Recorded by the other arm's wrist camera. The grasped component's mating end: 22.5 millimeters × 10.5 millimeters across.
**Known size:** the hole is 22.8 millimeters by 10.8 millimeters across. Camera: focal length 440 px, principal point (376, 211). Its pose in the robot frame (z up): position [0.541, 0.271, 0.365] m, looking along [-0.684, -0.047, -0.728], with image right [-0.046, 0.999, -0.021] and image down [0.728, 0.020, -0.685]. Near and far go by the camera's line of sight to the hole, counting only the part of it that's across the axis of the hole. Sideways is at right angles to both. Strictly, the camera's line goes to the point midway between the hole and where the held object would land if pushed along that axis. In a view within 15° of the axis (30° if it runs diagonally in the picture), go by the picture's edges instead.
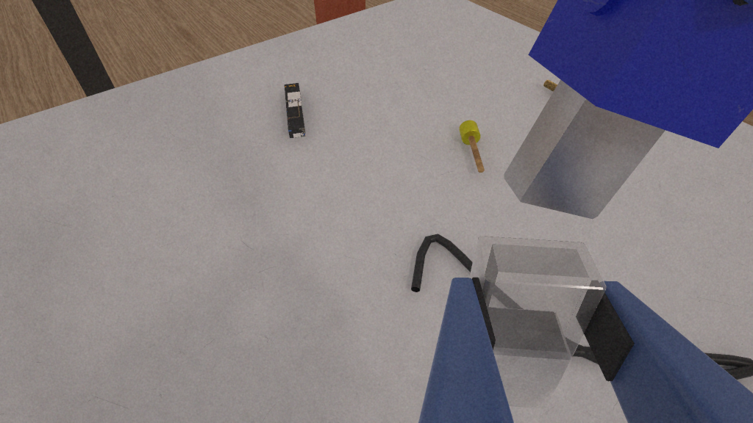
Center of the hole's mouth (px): (538, 260)
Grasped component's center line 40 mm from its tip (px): (658, 38)
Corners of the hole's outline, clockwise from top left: (492, 243), (576, 249), (589, 277), (498, 271)
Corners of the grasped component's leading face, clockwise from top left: (504, 178), (572, 195), (592, 219), (520, 202)
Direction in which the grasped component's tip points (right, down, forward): [-0.34, 0.78, 0.53]
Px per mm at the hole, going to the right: 4.1

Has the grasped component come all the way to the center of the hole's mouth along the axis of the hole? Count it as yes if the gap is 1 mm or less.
No
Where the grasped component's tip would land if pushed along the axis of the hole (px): (531, 251)

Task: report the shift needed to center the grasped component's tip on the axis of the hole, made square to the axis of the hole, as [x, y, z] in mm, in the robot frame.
[3.4, 1.2, 0.5]

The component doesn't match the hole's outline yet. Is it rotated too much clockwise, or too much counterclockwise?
It's rotated too much counterclockwise.

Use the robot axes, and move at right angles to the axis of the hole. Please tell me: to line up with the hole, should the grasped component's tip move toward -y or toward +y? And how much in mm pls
+y, 1.2 mm

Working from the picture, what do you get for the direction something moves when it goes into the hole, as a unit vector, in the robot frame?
[0.17, -0.04, -0.98]

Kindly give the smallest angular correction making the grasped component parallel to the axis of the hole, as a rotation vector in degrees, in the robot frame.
[18, 3, 3]

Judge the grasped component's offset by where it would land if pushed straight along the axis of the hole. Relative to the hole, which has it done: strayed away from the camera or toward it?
away

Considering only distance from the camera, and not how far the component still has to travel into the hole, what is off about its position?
It is too far from the camera

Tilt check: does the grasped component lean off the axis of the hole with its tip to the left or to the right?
Left

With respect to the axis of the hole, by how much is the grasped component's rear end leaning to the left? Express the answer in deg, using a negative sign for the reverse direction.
-14.8

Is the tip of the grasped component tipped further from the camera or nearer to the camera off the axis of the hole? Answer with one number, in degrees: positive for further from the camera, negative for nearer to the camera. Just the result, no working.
-10.8

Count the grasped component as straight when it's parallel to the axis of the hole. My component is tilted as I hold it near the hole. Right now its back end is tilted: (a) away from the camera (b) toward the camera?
a
